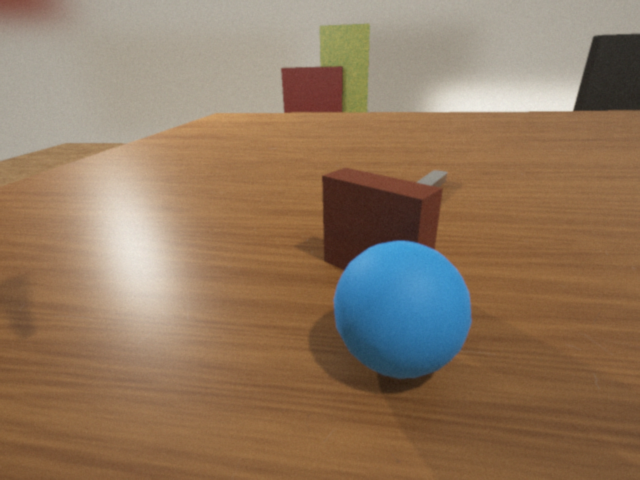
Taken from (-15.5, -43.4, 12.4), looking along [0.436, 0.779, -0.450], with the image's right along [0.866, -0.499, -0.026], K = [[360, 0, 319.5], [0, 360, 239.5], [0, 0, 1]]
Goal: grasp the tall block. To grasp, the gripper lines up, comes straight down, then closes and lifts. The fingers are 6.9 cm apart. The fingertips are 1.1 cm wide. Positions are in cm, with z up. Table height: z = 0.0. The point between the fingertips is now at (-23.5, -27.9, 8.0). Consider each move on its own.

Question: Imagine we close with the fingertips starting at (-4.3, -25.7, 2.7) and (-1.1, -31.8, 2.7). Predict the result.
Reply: A finger hits the tall block on the way in.

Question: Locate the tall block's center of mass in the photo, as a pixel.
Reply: (376, 229)

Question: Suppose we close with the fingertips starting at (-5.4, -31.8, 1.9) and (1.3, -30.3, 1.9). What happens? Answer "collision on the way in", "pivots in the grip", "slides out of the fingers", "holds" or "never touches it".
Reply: collision on the way in
